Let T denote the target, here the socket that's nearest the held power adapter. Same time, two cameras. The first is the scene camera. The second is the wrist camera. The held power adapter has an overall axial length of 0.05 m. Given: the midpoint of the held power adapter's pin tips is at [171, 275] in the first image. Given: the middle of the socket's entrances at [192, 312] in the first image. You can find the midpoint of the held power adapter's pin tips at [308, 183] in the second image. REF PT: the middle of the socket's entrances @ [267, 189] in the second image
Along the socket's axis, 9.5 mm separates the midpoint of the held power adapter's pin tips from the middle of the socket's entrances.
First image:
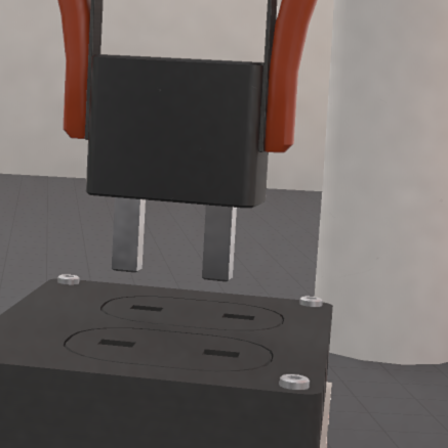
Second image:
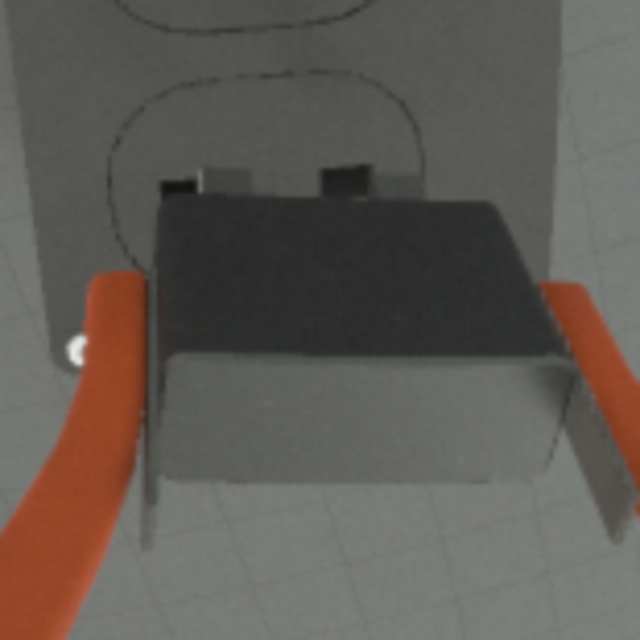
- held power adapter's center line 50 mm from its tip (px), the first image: [182, 60]
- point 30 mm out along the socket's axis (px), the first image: [201, 187]
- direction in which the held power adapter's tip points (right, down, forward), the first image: [-0.05, 0.99, 0.12]
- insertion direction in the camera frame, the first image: [-0.06, 0.99, 0.13]
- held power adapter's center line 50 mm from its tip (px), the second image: [365, 424]
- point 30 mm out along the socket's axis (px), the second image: [284, 309]
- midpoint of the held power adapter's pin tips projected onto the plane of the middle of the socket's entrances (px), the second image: [301, 150]
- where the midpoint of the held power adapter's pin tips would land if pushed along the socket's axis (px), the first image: [168, 314]

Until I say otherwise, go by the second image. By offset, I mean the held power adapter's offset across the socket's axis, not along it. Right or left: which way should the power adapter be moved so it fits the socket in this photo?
left

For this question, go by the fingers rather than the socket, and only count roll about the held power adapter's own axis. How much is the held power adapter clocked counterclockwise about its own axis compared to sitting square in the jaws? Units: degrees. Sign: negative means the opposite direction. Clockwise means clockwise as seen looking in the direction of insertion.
0

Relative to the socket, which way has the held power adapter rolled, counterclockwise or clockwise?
clockwise

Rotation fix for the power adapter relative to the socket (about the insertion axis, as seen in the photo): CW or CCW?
CCW

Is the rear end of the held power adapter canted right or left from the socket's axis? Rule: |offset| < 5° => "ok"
ok

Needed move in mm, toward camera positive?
-5.0 mm
